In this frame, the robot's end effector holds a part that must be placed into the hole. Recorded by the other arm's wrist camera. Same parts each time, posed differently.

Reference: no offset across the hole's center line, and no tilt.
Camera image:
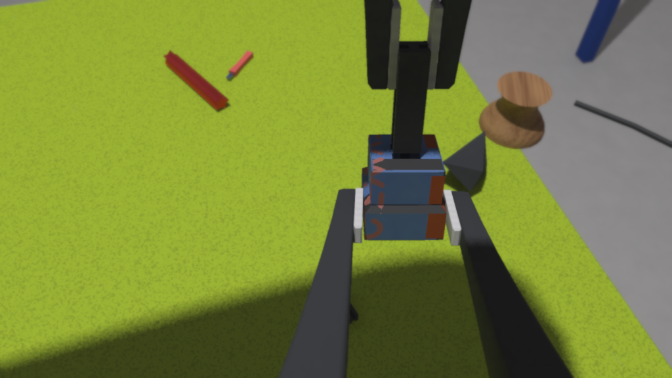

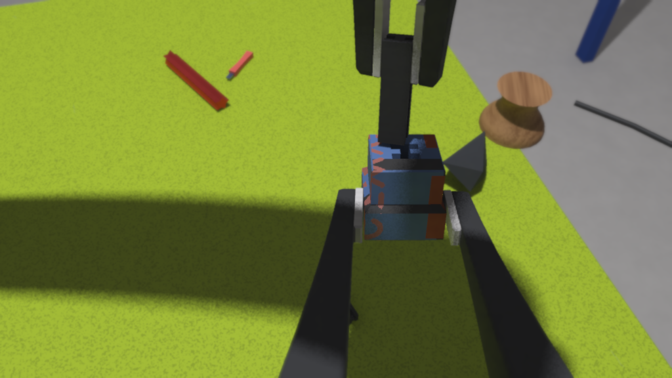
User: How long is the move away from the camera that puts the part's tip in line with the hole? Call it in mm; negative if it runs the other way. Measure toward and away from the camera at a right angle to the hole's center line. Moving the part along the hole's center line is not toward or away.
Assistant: -4
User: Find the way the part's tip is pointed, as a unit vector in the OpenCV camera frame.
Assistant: [0.00, 0.85, 0.52]

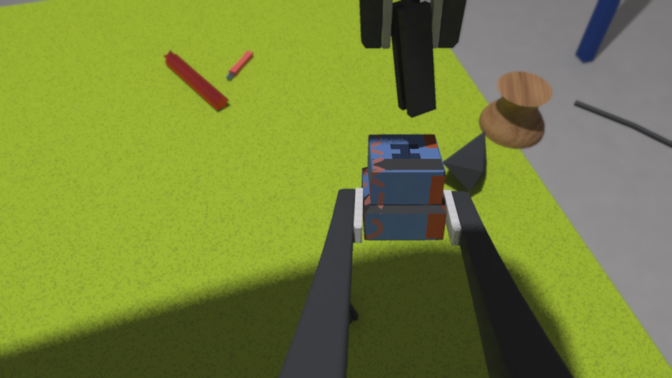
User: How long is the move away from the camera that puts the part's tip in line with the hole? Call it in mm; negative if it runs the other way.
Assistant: -4
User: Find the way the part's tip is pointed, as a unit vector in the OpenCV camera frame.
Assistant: [0.16, 0.79, 0.59]

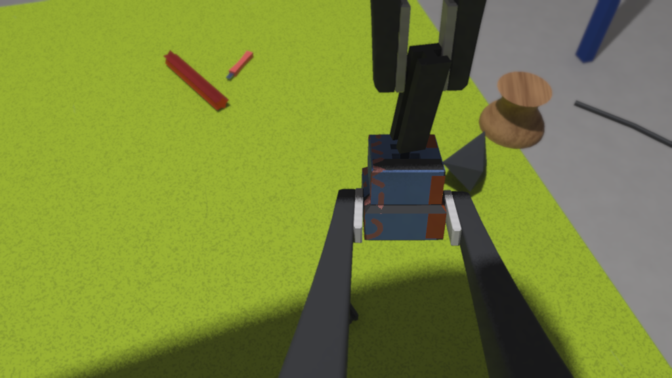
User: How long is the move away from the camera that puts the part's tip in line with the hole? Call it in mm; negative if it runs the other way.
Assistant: 2
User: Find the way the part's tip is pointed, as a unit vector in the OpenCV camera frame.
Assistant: [-0.09, 0.64, 0.76]

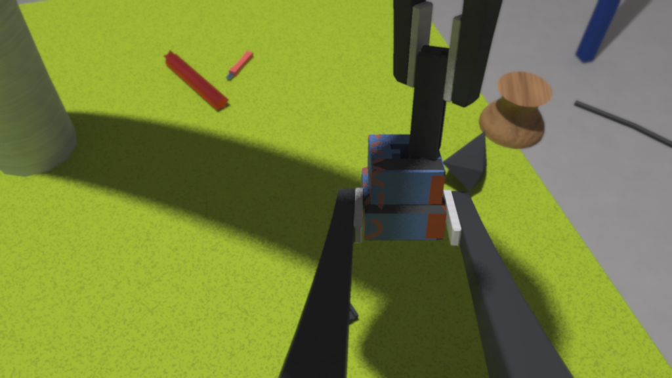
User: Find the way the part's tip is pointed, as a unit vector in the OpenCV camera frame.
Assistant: [0.01, 0.81, 0.59]

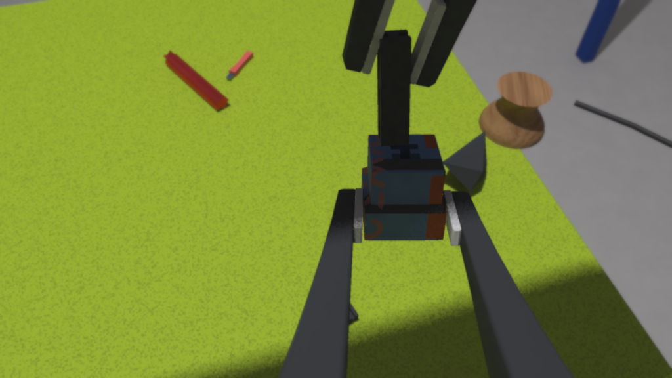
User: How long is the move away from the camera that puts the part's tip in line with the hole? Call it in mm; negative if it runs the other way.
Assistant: 1
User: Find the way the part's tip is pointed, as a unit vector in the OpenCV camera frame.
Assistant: [0.05, 0.84, 0.54]

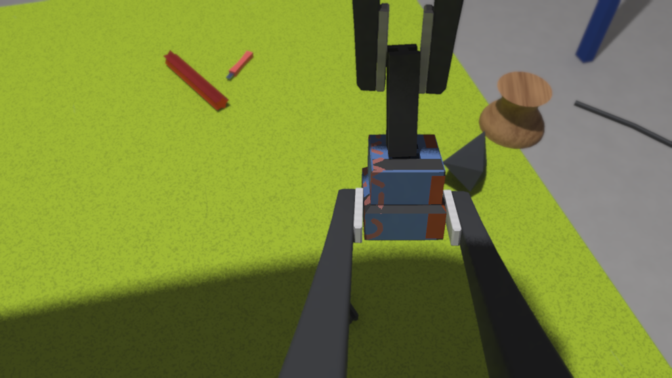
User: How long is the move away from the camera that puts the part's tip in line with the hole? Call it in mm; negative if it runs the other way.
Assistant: 1
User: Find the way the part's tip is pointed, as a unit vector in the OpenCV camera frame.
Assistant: [0.05, 0.83, 0.56]

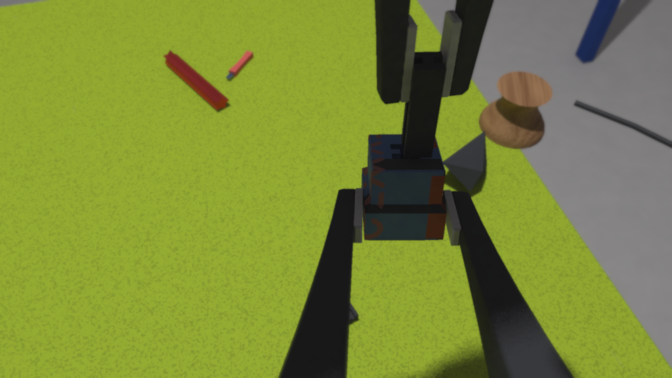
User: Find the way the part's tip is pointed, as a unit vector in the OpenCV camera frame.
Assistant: [0.01, 0.68, 0.73]
